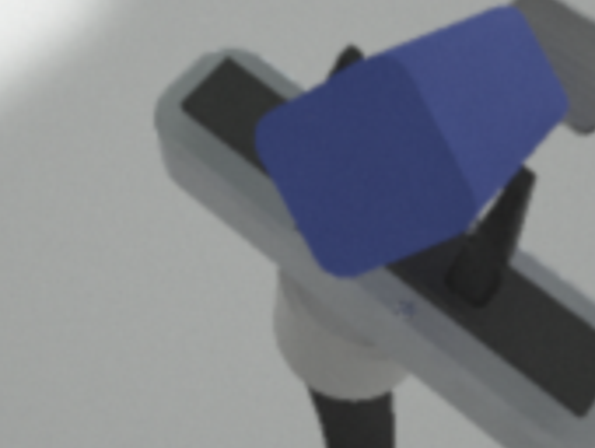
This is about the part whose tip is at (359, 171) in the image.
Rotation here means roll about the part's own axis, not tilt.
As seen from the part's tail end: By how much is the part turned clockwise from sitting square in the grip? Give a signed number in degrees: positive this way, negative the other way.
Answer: -28

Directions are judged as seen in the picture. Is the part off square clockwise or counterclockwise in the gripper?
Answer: Clockwise

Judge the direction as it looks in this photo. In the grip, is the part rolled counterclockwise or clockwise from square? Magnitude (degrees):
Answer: Clockwise, 28°
